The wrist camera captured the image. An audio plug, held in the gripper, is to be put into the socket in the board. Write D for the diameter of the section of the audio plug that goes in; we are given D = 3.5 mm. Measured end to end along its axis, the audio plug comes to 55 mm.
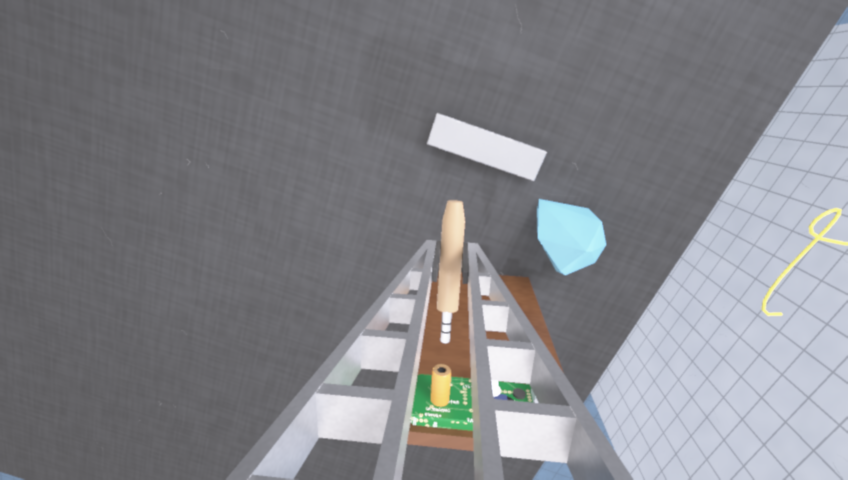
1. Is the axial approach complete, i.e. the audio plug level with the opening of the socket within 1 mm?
no
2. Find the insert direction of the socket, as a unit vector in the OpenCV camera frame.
[-0.04, 0.93, 0.36]
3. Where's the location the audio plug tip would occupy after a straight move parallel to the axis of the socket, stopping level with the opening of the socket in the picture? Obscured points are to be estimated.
[443, 369]
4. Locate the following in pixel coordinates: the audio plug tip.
[445, 341]
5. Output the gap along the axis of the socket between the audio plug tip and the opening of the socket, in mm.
13.4 mm
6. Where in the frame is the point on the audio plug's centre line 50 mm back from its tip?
[454, 215]
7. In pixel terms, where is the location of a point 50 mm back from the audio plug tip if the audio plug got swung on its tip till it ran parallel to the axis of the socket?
[453, 219]
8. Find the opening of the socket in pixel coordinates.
[441, 370]
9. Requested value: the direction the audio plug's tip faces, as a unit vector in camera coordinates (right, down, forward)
[-0.05, 0.97, 0.24]
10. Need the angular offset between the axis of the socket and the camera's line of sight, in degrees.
51 degrees
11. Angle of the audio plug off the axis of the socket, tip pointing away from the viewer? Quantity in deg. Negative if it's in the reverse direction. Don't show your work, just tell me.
-7
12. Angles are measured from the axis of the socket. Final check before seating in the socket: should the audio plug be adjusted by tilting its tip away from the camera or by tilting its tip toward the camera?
It should be adjusted by tilting its tip 7° away from the camera.
